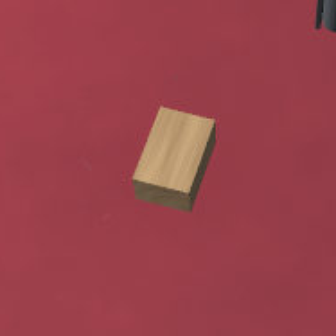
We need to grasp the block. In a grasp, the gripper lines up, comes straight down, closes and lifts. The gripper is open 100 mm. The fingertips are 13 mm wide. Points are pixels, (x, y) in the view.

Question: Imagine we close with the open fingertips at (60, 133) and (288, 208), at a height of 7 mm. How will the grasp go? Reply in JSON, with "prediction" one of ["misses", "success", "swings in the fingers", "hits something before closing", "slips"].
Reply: {"prediction": "success"}
